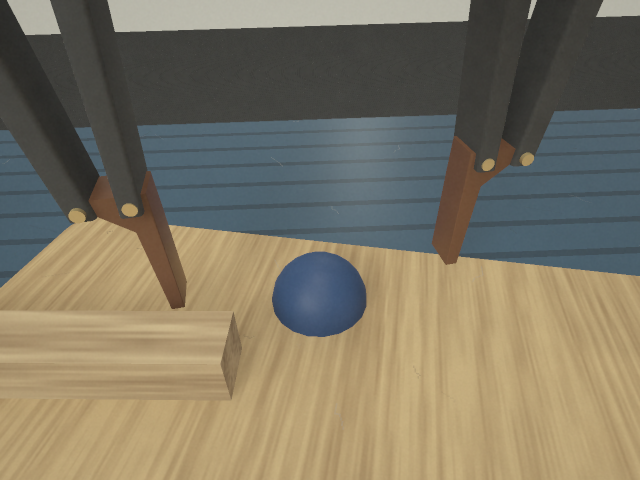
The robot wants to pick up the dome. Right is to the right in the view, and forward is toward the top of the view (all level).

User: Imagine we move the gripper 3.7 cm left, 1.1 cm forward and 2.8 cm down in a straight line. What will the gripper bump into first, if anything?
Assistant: The table
